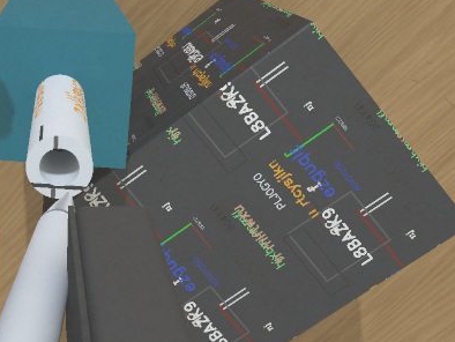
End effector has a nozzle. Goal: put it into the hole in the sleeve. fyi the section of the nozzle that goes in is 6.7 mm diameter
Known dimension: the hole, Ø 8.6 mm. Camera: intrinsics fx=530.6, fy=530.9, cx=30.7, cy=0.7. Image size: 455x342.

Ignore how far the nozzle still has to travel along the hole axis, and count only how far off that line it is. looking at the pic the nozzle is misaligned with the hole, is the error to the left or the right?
to the right

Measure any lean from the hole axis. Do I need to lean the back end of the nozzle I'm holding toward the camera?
No.

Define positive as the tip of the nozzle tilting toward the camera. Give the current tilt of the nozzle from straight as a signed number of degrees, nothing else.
-11

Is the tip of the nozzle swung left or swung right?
It's swung right.

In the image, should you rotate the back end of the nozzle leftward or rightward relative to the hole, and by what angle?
Rightward, 6°

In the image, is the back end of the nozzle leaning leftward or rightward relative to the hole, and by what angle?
Leftward, 6°
